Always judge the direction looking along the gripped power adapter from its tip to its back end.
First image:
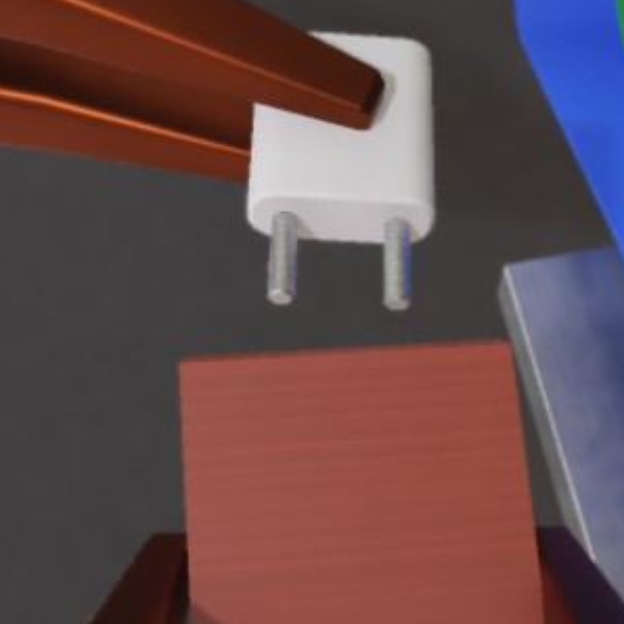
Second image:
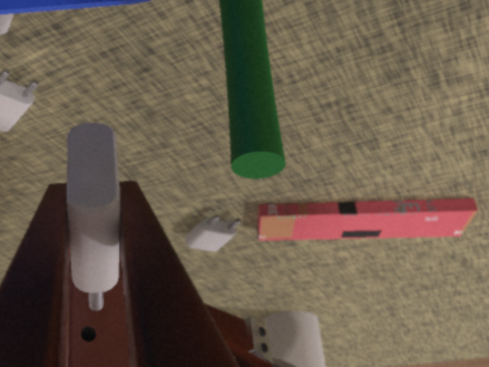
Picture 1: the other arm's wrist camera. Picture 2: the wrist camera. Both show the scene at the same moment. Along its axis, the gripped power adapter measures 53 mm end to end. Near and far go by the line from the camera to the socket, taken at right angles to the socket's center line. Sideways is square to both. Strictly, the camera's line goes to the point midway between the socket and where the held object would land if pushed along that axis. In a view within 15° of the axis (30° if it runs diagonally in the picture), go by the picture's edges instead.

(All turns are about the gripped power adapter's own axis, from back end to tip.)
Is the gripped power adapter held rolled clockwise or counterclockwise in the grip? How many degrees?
0°
